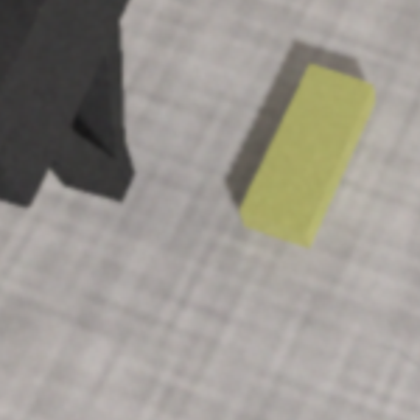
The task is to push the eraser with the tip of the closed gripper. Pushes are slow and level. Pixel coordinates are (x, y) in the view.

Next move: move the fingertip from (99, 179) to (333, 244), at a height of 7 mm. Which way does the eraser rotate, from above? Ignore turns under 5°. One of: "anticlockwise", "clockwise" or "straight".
anticlockwise
